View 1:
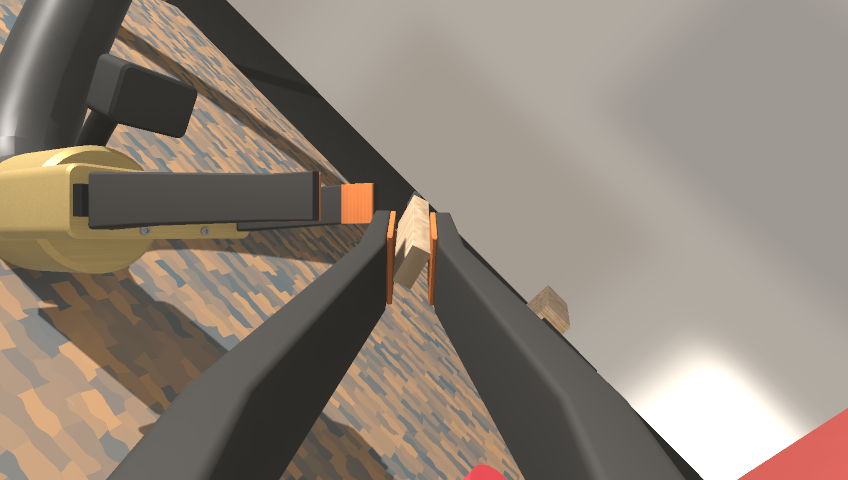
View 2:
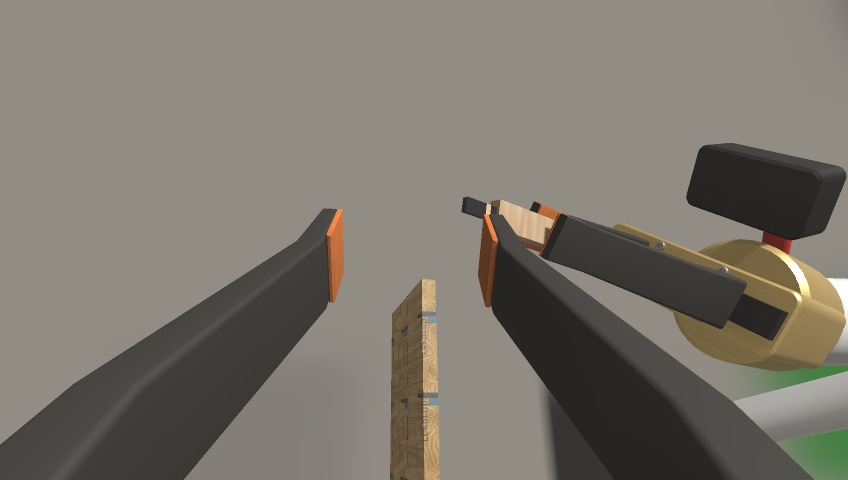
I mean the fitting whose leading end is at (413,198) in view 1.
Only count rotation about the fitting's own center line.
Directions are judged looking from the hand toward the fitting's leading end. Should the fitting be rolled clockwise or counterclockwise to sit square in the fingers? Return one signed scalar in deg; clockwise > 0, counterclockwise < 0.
-26
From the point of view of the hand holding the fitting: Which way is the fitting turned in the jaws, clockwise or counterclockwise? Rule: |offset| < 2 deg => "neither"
Clockwise
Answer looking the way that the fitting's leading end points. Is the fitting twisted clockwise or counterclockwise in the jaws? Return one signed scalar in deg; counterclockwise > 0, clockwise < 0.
-26
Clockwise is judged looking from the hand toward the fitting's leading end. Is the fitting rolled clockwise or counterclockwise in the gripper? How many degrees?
26 deg clockwise
